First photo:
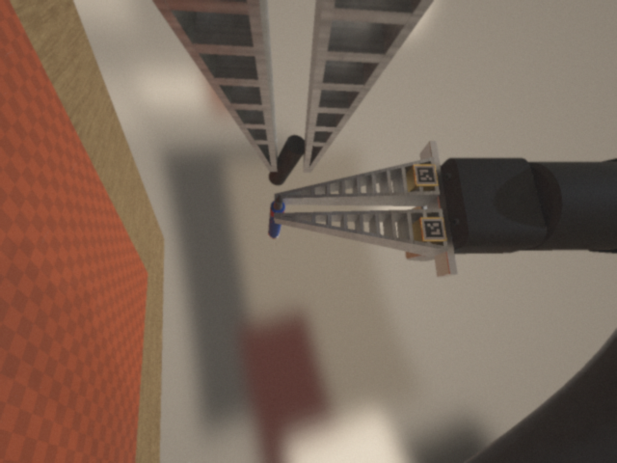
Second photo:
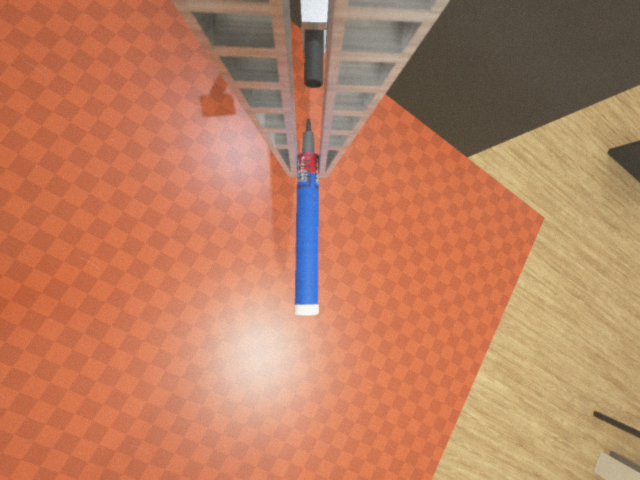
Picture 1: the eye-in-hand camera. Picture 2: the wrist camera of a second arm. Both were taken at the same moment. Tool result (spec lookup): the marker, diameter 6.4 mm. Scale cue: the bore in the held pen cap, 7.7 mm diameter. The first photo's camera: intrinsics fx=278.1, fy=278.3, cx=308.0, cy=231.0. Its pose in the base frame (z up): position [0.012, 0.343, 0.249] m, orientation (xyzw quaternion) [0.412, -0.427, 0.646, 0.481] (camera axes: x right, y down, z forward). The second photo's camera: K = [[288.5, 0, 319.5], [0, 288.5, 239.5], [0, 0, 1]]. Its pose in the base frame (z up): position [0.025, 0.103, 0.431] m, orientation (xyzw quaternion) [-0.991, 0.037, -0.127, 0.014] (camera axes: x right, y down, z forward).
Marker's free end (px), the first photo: (279, 196)
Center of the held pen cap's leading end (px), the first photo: (276, 177)
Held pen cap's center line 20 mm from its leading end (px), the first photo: (286, 161)
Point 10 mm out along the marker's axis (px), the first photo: (280, 190)
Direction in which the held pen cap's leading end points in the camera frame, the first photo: [-0.36, 0.26, 0.90]
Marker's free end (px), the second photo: (308, 119)
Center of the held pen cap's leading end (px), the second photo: (313, 84)
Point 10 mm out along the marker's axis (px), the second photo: (308, 101)
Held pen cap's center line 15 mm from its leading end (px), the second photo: (314, 54)
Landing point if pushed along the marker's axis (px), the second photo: (313, 122)
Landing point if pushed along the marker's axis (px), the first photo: (275, 192)
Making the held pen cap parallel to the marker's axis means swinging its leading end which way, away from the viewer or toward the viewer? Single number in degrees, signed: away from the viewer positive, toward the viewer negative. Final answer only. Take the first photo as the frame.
2
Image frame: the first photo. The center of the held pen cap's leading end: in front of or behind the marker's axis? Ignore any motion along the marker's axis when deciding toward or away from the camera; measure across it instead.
Behind
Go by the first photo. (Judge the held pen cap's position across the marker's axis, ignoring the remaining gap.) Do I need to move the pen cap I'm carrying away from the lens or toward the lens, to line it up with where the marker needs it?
I need to move it toward the lens.
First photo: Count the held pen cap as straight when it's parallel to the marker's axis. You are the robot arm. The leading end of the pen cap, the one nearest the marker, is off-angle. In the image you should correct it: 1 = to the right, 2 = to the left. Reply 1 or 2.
1
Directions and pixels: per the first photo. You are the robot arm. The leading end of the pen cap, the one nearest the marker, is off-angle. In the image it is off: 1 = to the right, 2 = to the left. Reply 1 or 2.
2
